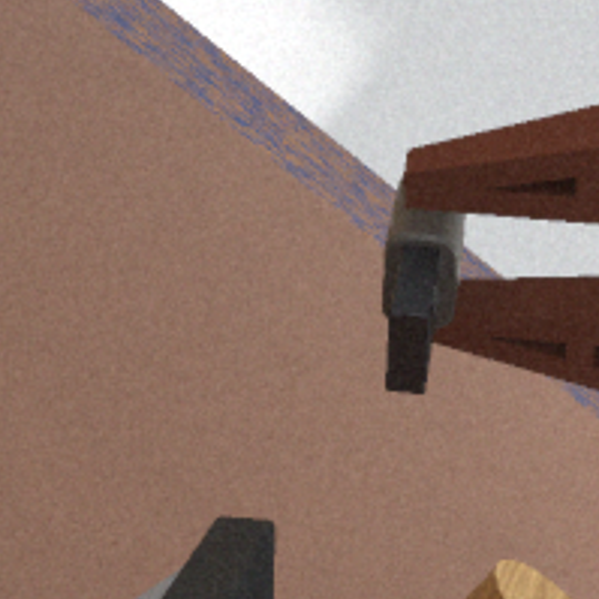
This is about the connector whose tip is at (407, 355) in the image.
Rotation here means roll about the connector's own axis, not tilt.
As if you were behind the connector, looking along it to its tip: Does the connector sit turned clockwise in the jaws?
No
